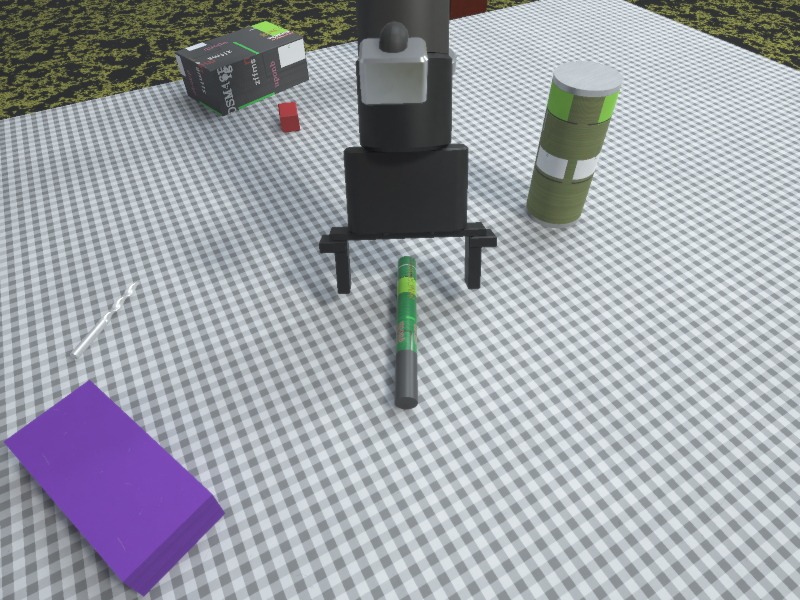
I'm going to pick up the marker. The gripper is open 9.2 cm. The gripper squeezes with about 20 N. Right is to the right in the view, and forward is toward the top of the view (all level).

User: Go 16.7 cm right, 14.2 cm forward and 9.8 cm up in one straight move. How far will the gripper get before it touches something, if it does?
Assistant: About 10.9 cm
